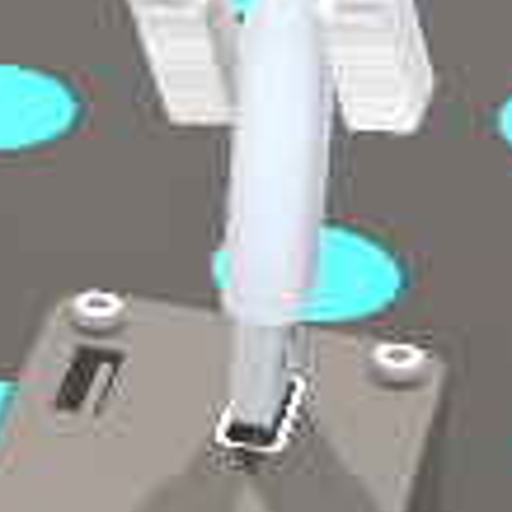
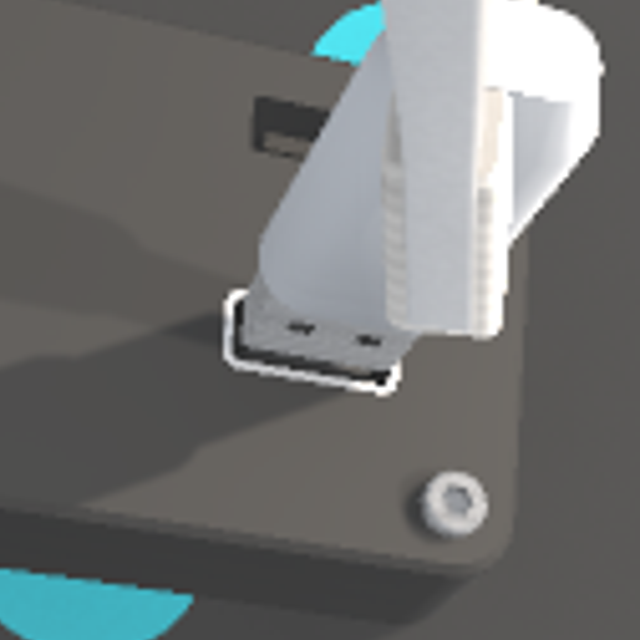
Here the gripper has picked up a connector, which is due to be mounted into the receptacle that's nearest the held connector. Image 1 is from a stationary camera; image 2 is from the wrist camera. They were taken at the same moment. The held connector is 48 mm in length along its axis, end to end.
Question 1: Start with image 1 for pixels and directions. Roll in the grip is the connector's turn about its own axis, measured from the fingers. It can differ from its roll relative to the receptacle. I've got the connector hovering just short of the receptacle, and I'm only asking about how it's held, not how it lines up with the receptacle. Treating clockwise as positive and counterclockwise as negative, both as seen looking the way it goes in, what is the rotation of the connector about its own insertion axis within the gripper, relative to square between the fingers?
-7°
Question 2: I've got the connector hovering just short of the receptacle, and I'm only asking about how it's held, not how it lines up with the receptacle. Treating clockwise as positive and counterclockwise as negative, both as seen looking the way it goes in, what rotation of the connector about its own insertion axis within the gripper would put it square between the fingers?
7°
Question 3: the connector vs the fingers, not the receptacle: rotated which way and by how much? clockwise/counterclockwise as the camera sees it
counterclockwise, 7°
